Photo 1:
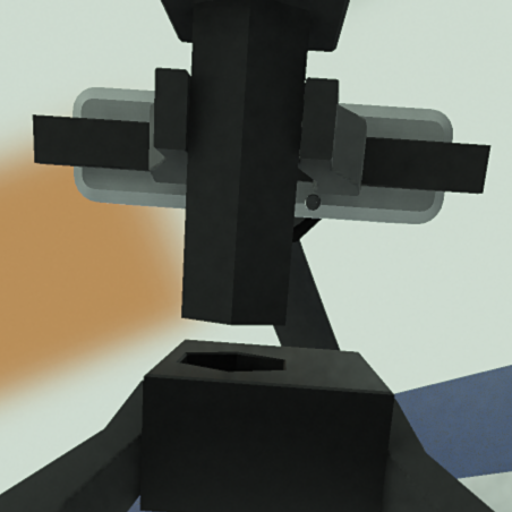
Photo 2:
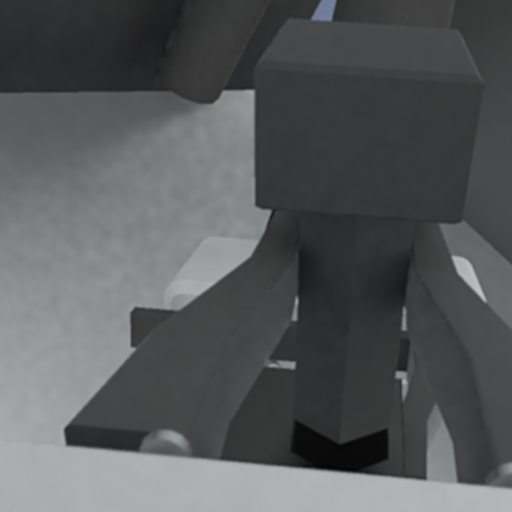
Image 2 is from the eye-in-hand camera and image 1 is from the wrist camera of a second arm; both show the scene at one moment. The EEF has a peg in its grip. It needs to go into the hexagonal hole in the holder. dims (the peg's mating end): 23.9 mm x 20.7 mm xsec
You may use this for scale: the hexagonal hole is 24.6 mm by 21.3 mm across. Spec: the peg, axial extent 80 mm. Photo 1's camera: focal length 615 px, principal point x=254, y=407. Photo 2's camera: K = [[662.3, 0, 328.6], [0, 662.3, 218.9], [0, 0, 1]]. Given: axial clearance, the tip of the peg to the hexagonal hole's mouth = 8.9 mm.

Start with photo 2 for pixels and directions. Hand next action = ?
It's lined up and straight, so guide it straight in.
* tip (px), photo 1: x=235, y=318
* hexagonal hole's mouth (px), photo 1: x=233, y=360
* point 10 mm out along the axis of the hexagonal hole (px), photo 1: x=236, y=313
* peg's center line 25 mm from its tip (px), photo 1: x=243, y=191
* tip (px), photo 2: x=342, y=403
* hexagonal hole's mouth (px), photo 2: x=339, y=432
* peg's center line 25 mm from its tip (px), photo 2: x=350, y=311
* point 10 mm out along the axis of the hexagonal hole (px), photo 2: x=342, y=400
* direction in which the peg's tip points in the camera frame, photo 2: [-0.05, 0.88, 0.47]
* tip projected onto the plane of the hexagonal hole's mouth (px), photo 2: x=340, y=432
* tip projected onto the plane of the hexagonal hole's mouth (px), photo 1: x=232, y=361
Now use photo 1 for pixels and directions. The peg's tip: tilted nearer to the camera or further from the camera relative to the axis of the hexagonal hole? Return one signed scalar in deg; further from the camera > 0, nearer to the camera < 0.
0
